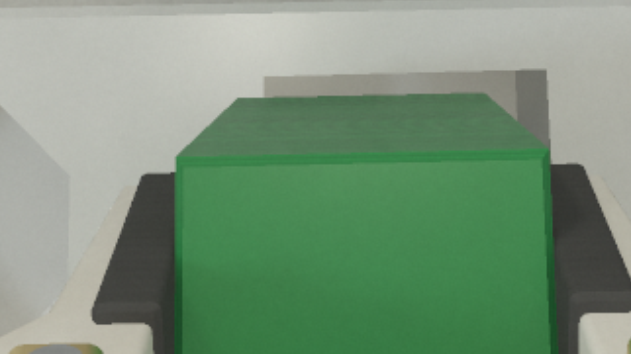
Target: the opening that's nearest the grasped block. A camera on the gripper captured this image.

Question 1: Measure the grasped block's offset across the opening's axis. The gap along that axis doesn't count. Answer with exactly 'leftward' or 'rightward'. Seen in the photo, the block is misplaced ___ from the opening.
leftward
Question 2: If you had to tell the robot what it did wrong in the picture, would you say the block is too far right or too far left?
I'd say it's too far left.
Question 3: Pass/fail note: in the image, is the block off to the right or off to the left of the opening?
Off to the left
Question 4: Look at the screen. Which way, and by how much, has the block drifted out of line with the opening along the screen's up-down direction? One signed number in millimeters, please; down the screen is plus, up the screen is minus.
-1.0 mm
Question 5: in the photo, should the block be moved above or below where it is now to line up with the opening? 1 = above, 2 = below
2
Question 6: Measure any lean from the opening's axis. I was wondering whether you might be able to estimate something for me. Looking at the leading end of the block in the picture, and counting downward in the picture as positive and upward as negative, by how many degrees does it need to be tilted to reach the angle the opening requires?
+2°
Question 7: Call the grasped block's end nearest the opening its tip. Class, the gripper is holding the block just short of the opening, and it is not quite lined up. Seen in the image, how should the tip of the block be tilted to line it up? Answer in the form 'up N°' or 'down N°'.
down 2°
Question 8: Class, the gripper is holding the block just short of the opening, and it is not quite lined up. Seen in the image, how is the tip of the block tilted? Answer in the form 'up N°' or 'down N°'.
up 2°
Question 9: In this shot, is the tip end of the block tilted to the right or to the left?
It's tilted to the right.
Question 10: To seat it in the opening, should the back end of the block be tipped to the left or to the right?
right
